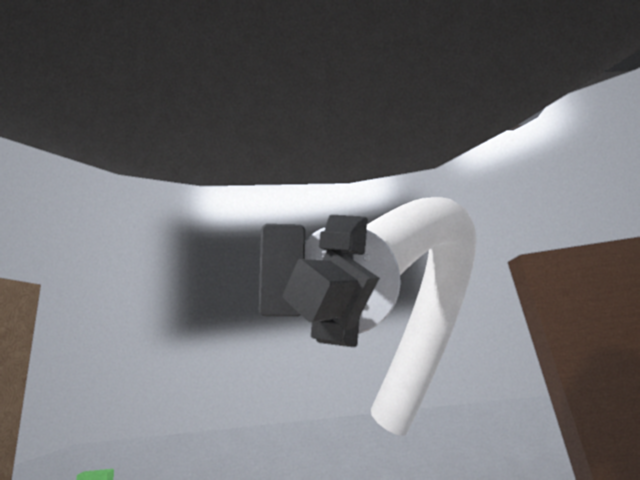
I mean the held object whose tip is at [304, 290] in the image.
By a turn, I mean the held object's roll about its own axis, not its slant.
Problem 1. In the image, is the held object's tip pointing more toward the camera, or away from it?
Toward
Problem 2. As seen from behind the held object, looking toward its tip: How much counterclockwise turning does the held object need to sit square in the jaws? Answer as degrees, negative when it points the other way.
-26
